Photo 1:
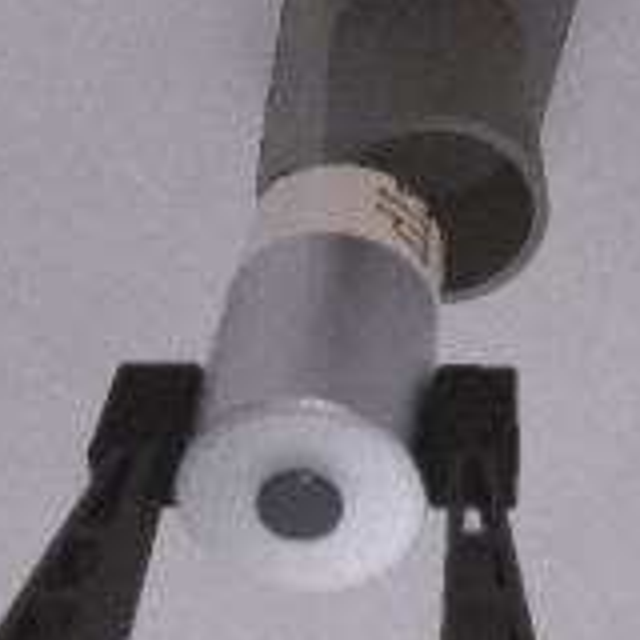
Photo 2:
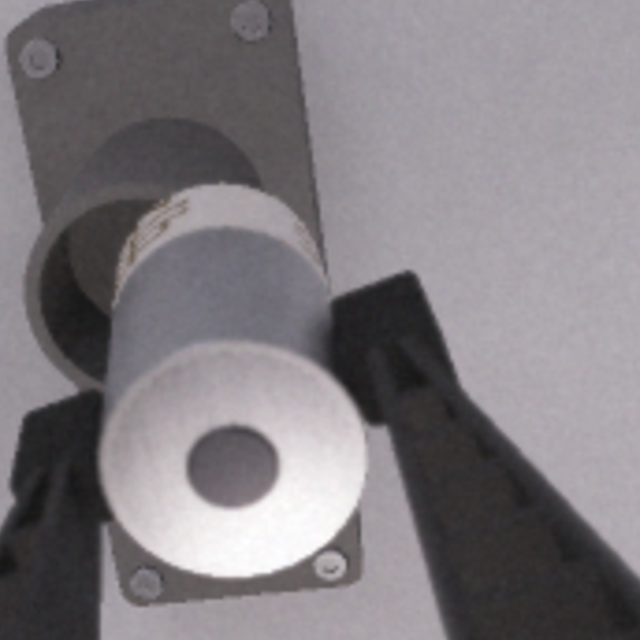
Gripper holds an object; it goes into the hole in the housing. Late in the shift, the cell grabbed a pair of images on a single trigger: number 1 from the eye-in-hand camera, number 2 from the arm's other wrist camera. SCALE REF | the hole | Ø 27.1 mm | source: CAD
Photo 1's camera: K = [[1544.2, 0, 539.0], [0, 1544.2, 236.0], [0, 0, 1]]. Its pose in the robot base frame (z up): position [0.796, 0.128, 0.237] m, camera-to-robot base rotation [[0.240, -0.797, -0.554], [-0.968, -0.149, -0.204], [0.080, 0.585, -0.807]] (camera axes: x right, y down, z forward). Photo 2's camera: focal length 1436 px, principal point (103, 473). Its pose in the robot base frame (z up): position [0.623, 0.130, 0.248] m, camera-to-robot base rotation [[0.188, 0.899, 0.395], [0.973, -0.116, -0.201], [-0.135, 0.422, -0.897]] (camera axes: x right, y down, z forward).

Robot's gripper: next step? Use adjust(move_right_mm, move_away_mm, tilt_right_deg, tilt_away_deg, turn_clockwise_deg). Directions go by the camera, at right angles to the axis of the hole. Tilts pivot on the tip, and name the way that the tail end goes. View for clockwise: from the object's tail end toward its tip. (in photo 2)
adjust(-9.5, 7.5, -6, -2, 0)
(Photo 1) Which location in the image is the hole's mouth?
(434, 215)
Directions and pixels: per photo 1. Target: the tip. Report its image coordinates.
(343, 250)
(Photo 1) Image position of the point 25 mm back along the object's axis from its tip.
(324, 361)
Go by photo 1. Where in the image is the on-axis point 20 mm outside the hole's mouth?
(438, 306)
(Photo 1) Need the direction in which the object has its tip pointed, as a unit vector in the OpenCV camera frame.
[-0.02, -0.51, 0.86]
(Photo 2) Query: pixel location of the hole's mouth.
(138, 297)
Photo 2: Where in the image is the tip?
(218, 282)
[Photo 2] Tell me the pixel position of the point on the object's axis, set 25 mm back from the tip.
(224, 361)
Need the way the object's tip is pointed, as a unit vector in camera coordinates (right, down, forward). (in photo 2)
[0.04, -0.47, 0.88]
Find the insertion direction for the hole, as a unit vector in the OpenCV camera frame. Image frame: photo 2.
[0.13, -0.42, 0.90]
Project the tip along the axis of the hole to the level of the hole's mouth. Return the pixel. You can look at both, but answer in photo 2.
(222, 265)
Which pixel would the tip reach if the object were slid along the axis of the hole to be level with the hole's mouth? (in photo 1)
(344, 218)
